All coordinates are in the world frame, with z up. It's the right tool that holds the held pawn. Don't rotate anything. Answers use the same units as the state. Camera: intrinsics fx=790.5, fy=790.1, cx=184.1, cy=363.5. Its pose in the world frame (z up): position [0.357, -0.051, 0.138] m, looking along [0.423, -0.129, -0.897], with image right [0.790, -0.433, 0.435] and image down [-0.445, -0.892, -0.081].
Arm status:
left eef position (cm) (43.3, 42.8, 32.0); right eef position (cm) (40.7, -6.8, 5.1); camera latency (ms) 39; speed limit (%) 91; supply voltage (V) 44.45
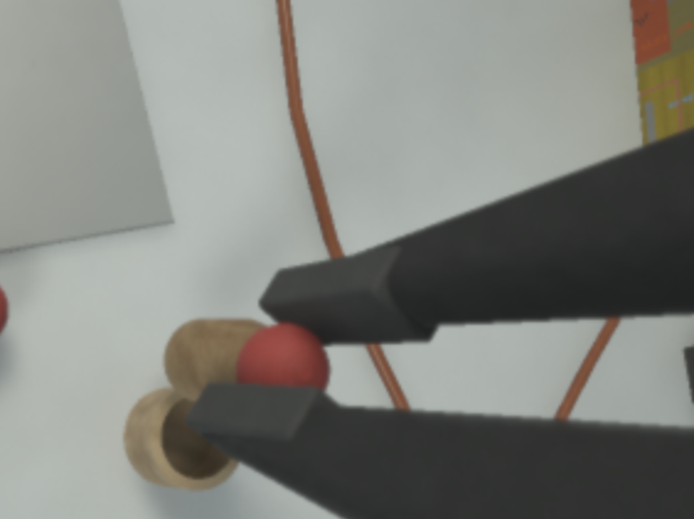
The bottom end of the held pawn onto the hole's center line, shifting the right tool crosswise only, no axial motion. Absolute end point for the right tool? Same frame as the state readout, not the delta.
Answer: (40.4, -8.0, 5.1)
